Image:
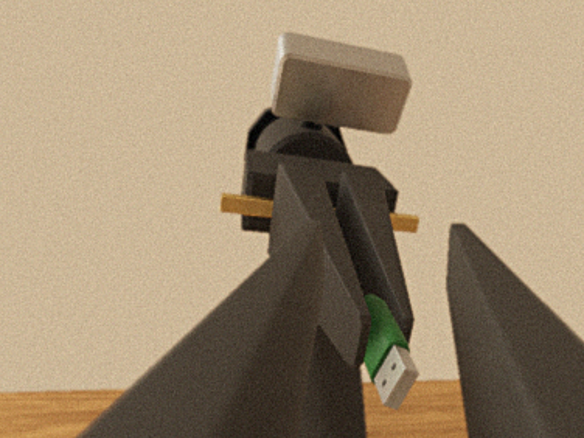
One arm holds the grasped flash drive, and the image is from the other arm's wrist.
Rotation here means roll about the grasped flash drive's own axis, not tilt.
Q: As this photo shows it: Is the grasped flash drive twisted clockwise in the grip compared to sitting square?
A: Yes

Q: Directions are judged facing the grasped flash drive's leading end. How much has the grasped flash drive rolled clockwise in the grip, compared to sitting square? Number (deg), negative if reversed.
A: 18

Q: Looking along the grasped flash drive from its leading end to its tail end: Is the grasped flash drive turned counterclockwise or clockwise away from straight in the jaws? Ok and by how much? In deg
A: Clockwise, 18 degrees

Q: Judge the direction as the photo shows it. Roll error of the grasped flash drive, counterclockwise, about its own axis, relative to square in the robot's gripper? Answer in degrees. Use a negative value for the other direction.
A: -18
